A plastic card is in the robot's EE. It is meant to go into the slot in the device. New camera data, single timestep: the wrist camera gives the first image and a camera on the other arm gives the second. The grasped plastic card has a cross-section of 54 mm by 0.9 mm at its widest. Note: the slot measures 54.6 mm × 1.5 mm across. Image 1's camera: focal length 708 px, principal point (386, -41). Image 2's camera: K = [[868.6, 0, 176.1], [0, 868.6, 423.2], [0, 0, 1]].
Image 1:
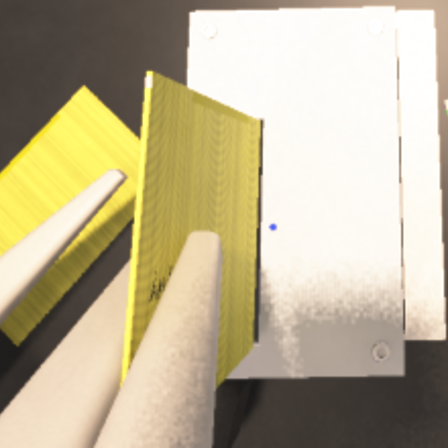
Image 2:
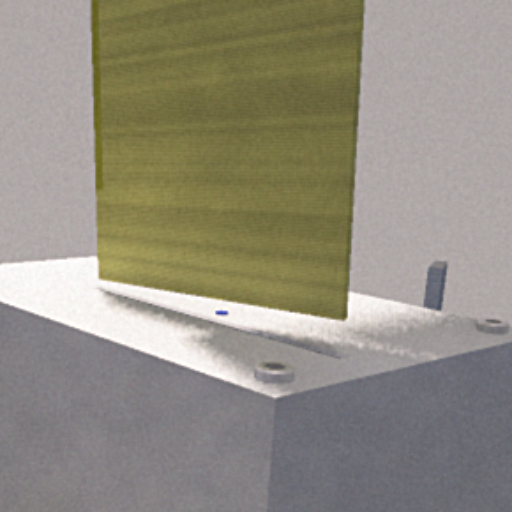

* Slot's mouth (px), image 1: (257, 227)
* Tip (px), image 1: (255, 229)
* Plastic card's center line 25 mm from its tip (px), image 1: (233, 235)
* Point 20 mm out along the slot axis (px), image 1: (240, 237)
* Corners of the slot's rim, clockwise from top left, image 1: (257, 122), (262, 122), (258, 340), (252, 340)
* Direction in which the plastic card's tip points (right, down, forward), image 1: [0.02, 0.30, 0.95]
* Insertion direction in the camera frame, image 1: [0.02, 0.25, 0.97]
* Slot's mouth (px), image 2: (202, 317)
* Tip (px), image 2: (203, 297)
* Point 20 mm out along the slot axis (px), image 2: (208, 179)
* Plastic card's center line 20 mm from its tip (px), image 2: (204, 157)
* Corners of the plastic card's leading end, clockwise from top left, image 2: (102, 280), (107, 280), (338, 319), (334, 319)
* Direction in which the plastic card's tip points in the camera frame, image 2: [0.00, 0.96, 0.29]
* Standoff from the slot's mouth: 3.0 mm
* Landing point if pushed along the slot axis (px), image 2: (202, 317)
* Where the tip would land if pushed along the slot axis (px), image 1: (257, 227)

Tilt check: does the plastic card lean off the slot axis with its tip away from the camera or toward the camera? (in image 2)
Toward

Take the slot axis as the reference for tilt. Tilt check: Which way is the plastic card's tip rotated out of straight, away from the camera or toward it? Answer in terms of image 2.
The tip is rotated 3° toward the camera.

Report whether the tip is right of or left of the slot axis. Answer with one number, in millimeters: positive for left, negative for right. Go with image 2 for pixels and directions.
-0.1

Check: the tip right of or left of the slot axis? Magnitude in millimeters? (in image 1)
0.0 mm

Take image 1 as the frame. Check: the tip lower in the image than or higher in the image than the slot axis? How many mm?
0.1 mm lower

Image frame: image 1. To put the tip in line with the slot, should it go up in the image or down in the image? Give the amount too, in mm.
0.1 mm up
